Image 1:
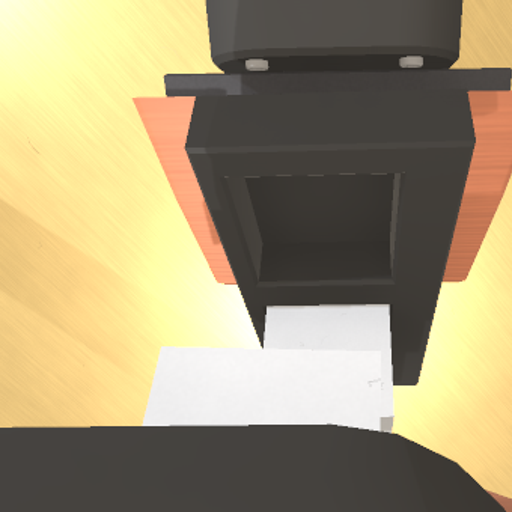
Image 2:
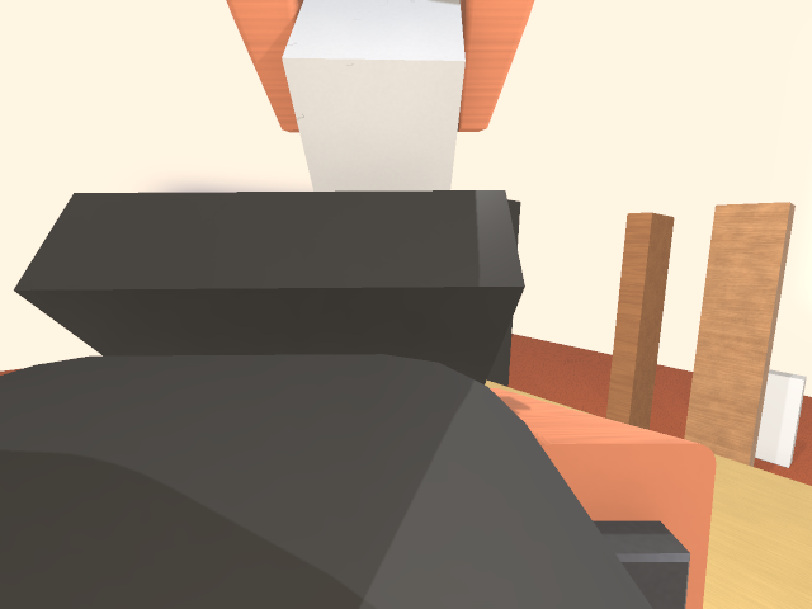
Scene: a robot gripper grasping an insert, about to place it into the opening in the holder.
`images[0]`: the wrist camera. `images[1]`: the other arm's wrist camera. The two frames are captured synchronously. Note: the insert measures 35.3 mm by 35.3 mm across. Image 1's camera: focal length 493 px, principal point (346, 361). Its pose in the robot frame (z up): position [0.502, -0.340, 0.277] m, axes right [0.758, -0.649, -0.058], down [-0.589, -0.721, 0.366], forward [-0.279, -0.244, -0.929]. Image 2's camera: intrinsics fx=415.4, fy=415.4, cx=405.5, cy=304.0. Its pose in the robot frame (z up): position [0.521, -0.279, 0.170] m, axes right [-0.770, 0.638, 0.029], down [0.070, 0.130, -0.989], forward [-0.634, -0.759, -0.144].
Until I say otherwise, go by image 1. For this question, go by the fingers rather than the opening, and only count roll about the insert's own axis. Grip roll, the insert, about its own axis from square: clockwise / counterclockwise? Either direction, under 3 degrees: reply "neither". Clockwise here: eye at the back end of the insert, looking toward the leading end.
neither
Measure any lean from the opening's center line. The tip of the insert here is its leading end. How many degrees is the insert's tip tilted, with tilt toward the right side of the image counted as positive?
2°
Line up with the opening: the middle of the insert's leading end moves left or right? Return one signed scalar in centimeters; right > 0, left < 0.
0.56
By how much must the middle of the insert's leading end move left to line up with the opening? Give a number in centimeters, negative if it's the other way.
-0.56
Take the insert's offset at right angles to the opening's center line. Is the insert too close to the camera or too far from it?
Too close
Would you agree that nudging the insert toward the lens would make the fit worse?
Yes
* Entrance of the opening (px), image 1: (319, 238)
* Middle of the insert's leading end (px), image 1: (285, 392)
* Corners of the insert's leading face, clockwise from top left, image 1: (161, 346), (381, 351), (376, 426), (218, 421)
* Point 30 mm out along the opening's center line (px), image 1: (315, 351)
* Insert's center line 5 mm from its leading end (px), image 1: (283, 417)
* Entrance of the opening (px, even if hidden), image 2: (344, 297)
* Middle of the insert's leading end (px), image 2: (378, 140)
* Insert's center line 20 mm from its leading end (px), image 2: (383, 91)
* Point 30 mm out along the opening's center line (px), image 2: (354, 184)
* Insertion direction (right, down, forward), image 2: [0.01, 0.84, -0.55]
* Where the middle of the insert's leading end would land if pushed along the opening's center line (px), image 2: (372, 286)
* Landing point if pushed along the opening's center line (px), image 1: (295, 228)
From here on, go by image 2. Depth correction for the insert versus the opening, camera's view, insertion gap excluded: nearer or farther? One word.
farther
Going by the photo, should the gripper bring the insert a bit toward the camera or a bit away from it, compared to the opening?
A bit away from the camera, 4.1 mm.
